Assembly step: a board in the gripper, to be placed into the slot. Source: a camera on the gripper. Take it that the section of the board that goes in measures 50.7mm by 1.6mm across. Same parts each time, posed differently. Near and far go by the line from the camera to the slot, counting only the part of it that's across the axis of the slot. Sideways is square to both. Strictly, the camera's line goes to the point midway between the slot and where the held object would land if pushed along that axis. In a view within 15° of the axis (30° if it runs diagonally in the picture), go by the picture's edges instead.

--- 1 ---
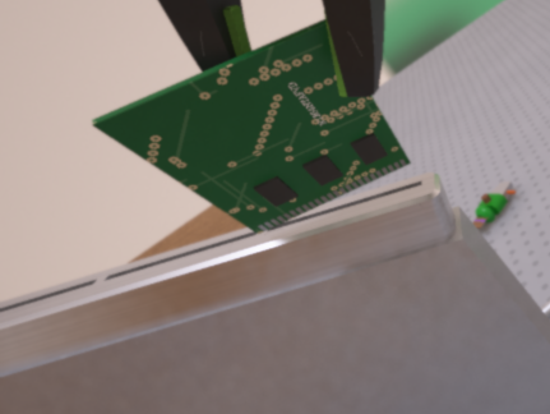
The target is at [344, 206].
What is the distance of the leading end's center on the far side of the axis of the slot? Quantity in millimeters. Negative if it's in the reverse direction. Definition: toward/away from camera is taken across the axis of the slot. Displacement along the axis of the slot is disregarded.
-3
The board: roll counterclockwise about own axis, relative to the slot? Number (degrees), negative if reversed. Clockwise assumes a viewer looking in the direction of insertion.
11.1
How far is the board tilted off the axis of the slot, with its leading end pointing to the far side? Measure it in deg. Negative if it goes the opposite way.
29.7
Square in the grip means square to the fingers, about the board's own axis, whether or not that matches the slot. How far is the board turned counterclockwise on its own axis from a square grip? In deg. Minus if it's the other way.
25.3

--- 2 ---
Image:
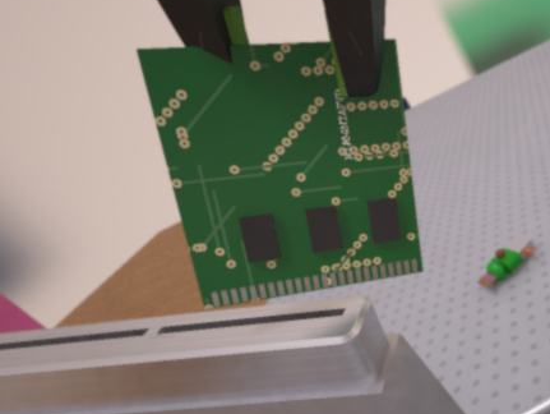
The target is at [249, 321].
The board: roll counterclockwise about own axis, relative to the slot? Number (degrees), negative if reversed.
22.5
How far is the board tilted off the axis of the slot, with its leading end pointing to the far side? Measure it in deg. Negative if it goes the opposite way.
-8.8
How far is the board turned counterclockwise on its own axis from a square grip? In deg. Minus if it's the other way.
18.3

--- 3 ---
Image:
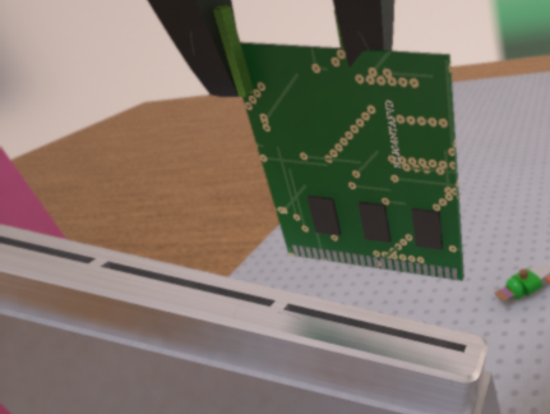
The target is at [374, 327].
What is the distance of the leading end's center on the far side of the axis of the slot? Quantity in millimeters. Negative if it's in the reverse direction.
8
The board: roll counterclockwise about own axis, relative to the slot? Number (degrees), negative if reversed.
-2.7
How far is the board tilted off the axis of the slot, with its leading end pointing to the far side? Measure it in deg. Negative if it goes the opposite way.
-3.2
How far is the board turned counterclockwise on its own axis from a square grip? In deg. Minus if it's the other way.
-13.0

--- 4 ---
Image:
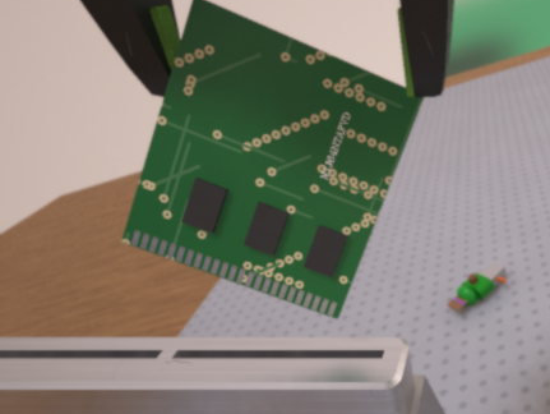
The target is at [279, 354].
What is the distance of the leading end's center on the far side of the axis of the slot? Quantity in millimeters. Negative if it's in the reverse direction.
8
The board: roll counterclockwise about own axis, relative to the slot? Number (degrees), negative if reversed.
0.0
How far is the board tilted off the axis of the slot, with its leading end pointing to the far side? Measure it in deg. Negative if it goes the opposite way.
-3.2
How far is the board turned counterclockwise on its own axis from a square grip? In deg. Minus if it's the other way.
4.3

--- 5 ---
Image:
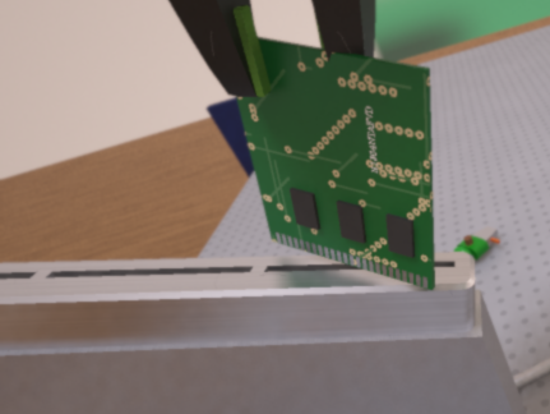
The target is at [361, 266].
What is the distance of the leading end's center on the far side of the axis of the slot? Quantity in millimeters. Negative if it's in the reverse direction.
-1
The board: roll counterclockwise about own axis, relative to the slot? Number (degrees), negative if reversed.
-24.7
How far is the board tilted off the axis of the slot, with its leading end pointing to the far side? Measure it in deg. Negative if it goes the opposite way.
1.4
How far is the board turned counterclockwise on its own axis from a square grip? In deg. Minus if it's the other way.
-20.0

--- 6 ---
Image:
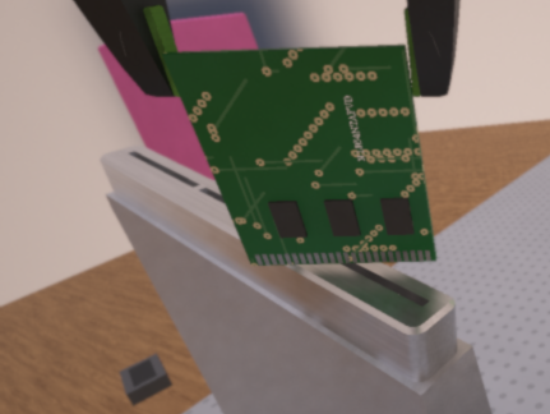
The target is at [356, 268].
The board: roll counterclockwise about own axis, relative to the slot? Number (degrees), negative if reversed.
34.5
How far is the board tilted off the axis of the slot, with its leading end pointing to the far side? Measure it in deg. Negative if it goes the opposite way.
2.5
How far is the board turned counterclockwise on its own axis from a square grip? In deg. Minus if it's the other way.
0.0

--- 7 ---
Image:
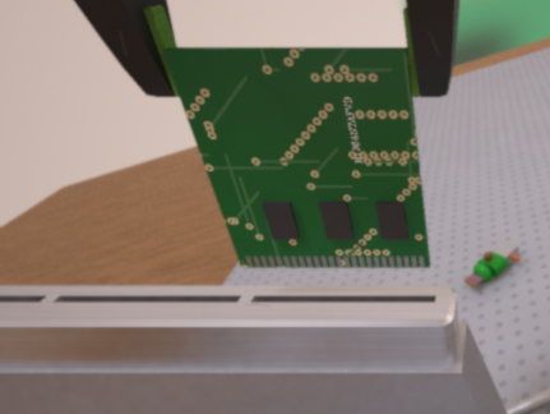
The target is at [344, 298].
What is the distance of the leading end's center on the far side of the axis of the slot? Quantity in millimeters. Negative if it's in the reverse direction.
0
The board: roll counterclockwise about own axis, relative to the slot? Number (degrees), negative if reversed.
0.0
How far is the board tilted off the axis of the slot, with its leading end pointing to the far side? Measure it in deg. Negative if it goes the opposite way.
0.0
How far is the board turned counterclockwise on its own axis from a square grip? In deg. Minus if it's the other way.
0.0

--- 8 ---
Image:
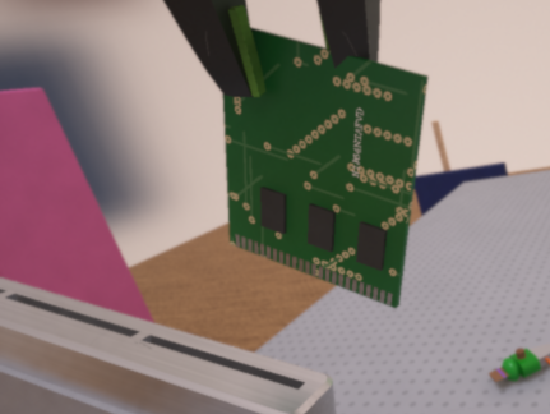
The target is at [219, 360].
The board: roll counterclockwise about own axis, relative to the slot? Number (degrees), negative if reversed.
0.1
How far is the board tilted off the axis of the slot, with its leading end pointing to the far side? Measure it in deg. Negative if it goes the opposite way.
6.4
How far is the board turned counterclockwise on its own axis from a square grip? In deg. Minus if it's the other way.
-18.5
